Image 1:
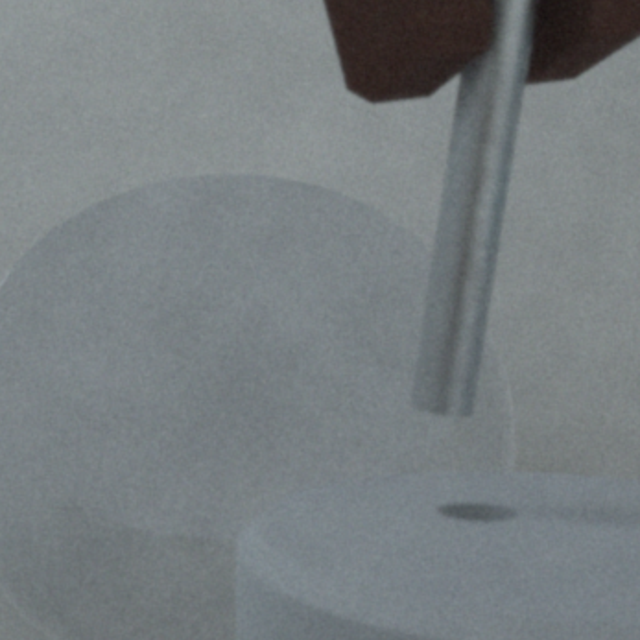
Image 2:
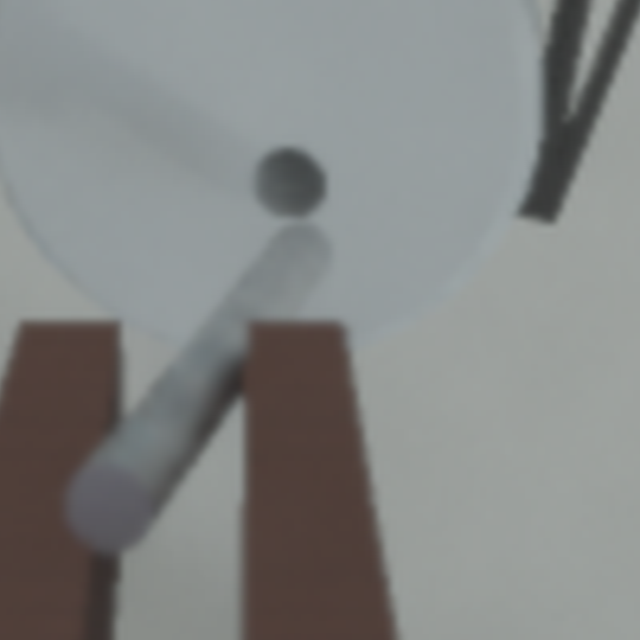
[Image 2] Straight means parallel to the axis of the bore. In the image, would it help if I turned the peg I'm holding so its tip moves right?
No
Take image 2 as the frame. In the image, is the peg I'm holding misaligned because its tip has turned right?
Yes
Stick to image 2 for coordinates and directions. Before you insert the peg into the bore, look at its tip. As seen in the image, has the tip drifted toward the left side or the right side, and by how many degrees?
The right side, 7.1 degrees
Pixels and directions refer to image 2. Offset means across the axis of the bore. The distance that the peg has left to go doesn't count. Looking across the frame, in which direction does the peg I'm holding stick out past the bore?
To the right.
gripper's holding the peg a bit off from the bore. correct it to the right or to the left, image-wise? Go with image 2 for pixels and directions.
to the left
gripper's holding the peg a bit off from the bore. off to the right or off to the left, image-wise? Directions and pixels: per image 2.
to the right
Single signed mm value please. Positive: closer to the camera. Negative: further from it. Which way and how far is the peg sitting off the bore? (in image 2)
-2
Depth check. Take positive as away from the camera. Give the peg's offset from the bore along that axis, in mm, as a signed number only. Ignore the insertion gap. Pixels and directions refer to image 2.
+2
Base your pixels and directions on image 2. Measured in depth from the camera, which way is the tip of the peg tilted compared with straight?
Away from the camera
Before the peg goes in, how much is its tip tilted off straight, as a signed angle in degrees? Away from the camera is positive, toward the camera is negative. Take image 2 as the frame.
+4.8°
